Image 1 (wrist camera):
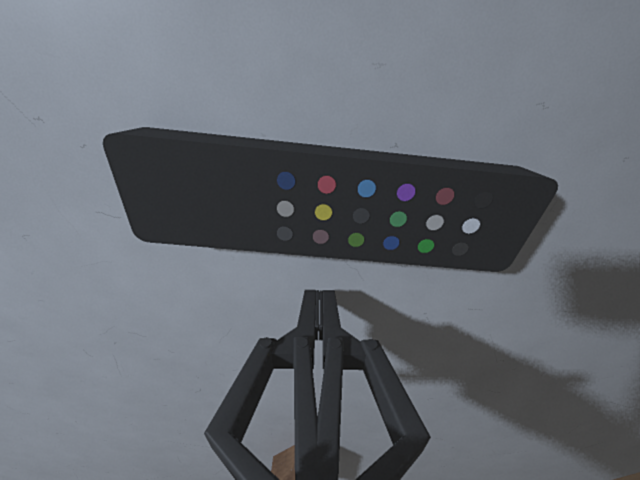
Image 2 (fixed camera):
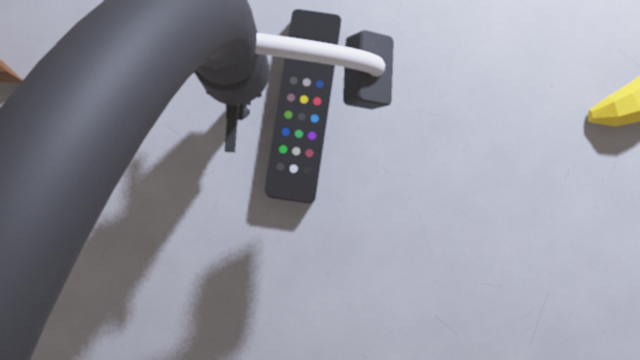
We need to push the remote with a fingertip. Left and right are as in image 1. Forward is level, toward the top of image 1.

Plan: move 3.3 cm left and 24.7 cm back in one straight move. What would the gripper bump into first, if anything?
The triangular block

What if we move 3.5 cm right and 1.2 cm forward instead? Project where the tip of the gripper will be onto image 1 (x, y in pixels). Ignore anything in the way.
(385, 281)
